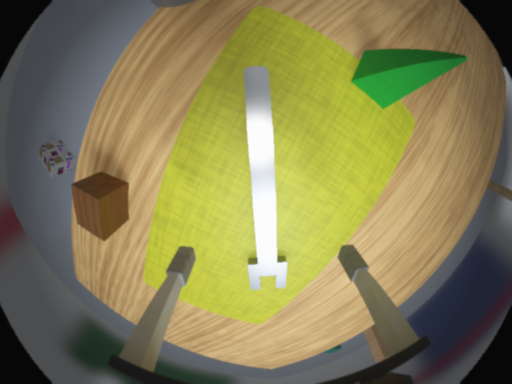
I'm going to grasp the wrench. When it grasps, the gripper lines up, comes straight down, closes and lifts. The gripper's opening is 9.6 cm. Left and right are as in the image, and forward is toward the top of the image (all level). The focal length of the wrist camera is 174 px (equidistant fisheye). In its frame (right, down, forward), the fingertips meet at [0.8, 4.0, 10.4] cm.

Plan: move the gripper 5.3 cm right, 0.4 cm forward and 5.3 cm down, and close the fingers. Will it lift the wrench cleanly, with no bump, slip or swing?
No.
